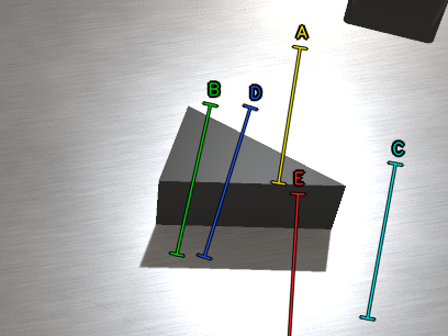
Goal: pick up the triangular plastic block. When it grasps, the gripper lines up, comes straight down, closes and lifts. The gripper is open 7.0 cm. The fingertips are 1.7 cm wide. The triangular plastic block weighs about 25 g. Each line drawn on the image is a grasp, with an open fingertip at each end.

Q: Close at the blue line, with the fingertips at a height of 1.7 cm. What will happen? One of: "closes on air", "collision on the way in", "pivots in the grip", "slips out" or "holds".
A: holds
